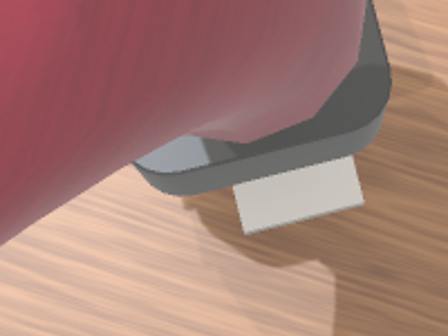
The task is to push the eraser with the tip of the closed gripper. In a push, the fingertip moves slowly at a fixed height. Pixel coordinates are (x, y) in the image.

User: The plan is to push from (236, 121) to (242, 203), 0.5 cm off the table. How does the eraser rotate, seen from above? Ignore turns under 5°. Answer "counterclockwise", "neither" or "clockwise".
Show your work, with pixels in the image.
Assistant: In the image, it goes mostly down.
The center of mass is at (298, 195).
The push's line passes left of the center of mass.
Pushing down, left of the center of mass, turns it counterclockwise.
Answer: counterclockwise
